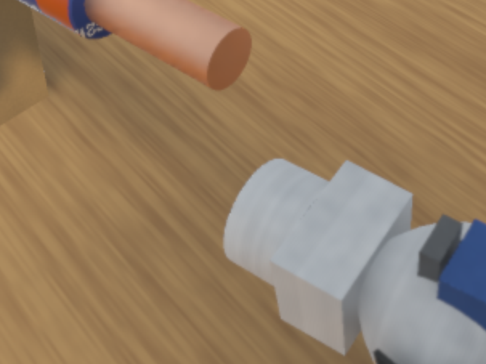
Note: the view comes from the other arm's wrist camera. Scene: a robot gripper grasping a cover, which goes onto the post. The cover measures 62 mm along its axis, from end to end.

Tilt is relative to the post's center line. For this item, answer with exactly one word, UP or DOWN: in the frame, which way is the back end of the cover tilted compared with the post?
UP
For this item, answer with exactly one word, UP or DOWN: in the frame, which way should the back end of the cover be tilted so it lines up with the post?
DOWN
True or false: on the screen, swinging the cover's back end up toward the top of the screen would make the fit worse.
True
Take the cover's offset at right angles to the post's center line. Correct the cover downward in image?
No
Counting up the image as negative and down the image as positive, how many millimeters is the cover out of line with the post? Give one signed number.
+21.6 mm
